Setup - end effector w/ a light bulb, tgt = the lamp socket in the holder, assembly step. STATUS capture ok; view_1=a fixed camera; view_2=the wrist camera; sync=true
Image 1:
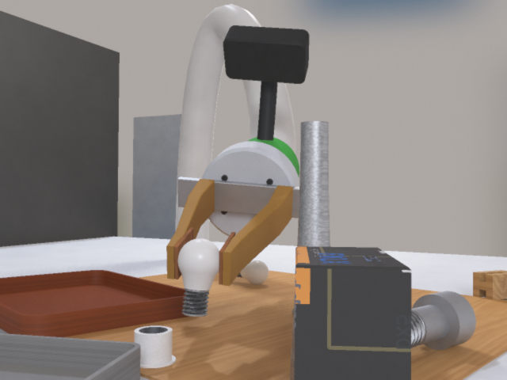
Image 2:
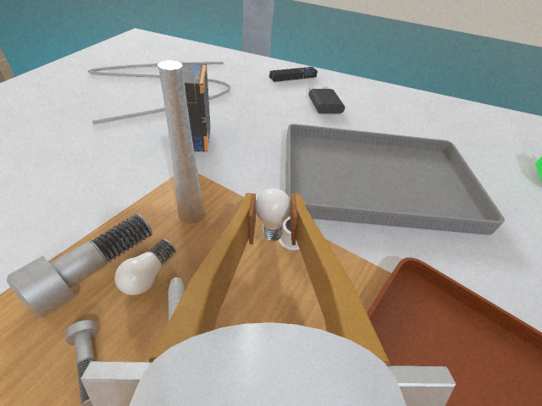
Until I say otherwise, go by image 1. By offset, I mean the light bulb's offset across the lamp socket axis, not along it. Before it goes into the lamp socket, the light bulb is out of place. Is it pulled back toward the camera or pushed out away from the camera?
Pushed out

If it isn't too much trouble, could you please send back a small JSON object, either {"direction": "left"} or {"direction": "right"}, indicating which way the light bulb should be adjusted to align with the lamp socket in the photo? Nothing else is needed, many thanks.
{"direction": "left"}

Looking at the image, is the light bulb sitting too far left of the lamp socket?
No

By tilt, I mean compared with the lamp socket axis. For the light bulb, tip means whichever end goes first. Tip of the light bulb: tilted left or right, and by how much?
Left by 5°

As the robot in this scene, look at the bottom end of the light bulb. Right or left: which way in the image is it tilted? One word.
left
